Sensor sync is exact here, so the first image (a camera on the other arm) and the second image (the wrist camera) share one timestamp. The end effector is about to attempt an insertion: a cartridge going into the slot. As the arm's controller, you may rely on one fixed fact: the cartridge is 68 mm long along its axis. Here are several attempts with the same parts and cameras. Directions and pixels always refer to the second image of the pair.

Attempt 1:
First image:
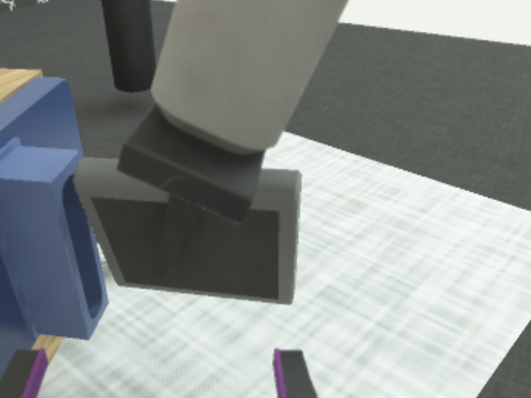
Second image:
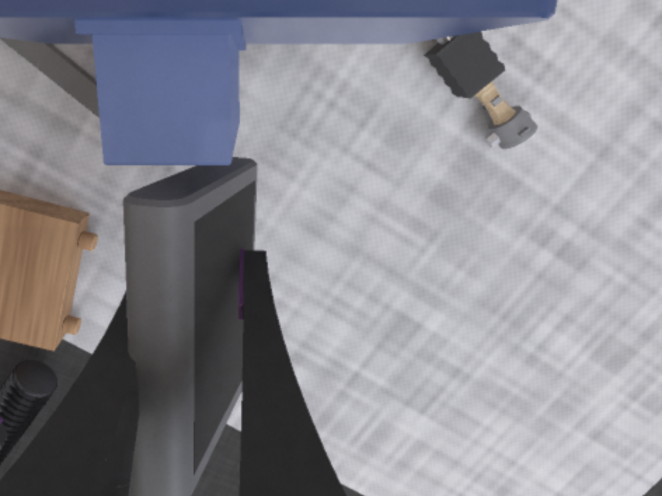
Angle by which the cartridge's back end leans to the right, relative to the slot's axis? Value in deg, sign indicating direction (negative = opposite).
-2
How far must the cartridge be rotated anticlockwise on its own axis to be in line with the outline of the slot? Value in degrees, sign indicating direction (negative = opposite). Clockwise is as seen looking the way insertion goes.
-15
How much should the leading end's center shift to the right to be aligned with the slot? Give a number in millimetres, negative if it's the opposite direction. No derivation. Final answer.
-2.9
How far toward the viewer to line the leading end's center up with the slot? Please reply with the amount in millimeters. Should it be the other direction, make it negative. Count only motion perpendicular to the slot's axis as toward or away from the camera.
-8.7
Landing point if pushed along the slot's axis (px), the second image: (202, 144)

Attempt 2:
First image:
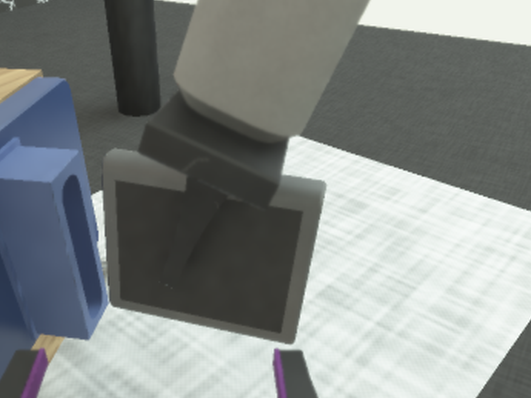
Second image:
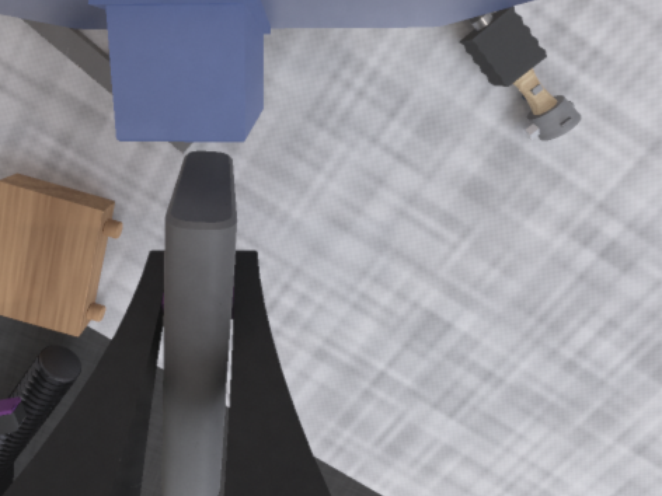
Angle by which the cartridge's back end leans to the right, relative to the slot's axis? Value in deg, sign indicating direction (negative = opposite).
-4
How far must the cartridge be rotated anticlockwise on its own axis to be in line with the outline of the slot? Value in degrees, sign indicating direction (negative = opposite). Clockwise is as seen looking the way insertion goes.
7
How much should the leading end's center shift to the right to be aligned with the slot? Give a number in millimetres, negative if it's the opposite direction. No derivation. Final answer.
1.2
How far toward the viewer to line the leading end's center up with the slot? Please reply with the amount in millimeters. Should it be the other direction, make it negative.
-9.2
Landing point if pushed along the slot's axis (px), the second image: (204, 126)

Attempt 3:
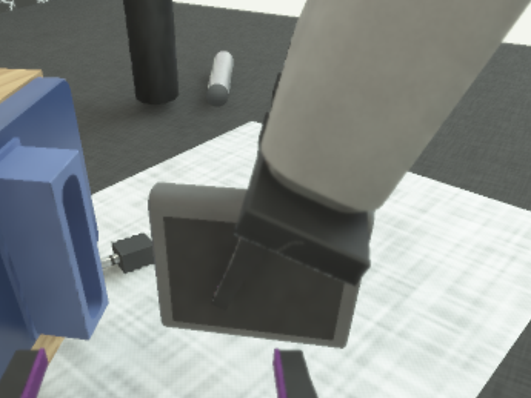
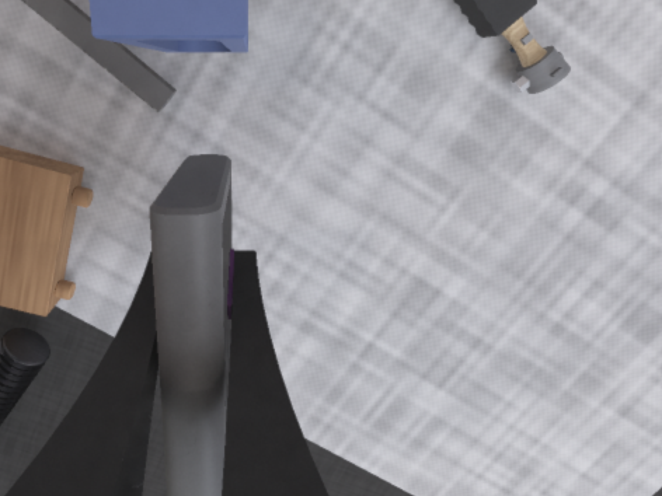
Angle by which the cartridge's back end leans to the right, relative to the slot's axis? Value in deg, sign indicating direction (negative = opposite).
0
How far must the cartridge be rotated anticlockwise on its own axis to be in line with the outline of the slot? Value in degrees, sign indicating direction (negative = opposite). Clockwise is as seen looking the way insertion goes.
0
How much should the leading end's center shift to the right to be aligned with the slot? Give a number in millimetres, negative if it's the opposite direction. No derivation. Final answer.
0.0
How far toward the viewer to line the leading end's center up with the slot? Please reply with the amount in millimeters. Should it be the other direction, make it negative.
0.0
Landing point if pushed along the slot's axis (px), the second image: (194, 47)

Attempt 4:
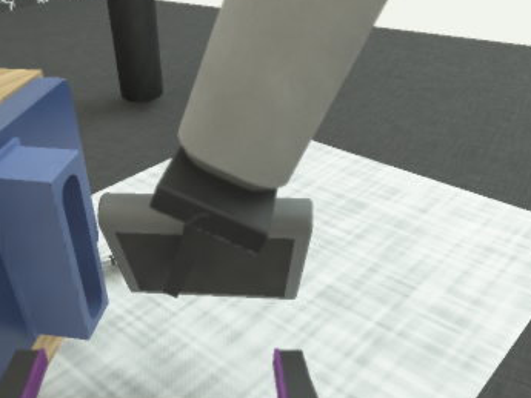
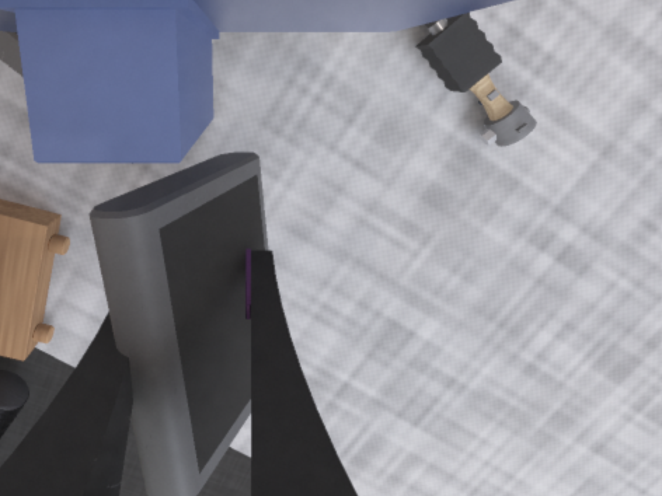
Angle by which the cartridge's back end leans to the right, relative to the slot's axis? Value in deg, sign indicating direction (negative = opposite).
6
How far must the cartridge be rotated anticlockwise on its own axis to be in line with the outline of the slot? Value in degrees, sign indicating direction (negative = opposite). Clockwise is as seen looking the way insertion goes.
-25
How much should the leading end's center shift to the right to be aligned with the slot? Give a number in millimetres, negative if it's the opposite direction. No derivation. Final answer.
-8.0
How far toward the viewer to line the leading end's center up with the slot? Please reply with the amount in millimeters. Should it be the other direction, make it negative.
0.9
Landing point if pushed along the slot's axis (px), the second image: (187, 133)

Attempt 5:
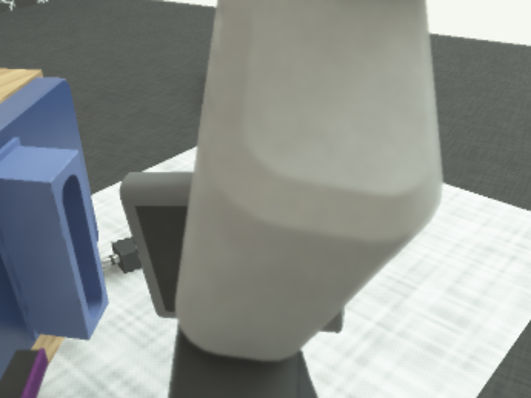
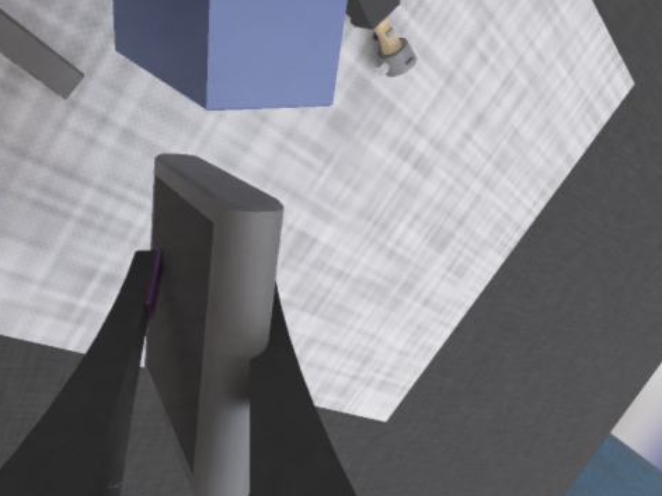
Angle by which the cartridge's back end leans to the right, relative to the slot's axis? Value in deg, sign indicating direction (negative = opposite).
-3
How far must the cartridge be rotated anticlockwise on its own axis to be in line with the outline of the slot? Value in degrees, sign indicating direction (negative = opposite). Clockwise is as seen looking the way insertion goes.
-1
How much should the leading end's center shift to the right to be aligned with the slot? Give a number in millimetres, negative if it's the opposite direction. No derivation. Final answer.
-2.5
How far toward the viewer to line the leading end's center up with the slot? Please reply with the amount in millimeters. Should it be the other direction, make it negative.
-1.3
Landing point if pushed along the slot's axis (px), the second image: (211, 74)
